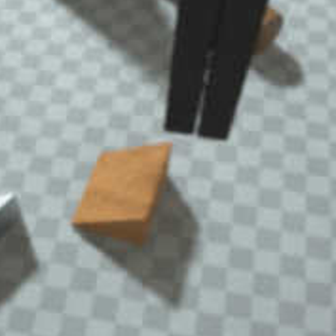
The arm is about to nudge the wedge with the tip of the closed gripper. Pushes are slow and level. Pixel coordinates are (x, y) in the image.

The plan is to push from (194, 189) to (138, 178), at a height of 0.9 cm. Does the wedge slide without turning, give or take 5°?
No.
